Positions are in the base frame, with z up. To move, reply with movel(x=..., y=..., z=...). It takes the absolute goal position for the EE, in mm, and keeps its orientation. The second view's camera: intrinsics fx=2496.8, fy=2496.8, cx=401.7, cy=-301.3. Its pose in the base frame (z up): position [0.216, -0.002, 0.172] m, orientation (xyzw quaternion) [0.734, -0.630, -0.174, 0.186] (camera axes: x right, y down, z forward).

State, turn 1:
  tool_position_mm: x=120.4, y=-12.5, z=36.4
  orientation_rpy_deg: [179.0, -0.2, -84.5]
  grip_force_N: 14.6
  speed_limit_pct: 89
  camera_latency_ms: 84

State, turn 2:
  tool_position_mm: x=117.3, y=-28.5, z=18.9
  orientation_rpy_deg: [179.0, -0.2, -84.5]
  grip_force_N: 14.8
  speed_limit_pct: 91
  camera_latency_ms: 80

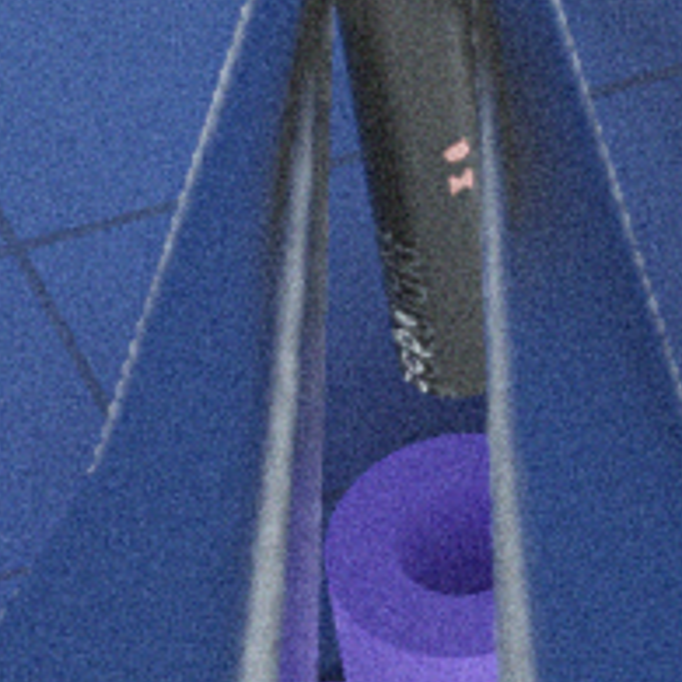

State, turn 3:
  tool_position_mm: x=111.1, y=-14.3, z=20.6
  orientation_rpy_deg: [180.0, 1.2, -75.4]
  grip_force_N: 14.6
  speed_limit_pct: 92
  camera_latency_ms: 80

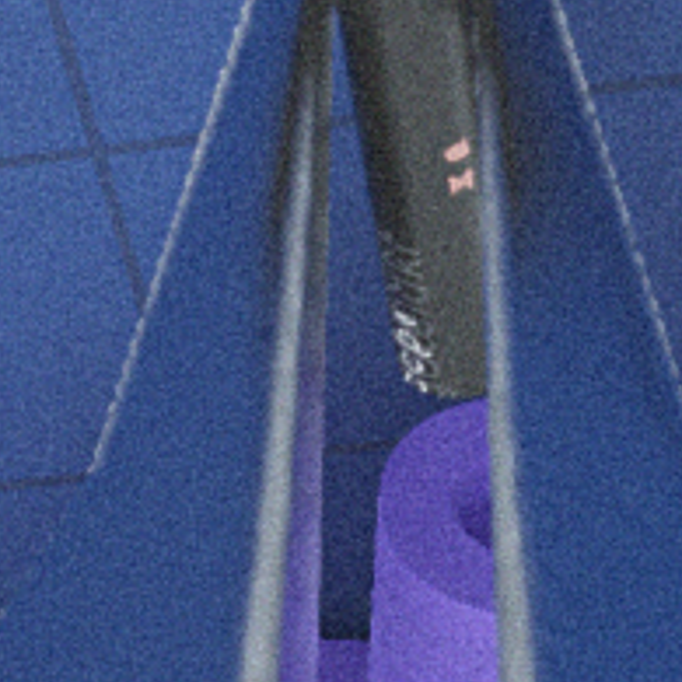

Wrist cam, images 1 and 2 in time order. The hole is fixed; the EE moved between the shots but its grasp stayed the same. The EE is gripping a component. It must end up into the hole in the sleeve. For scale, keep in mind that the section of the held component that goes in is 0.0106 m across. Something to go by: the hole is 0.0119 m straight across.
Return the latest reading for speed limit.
92%

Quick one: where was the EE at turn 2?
x=117.3, y=-28.5, z=18.9
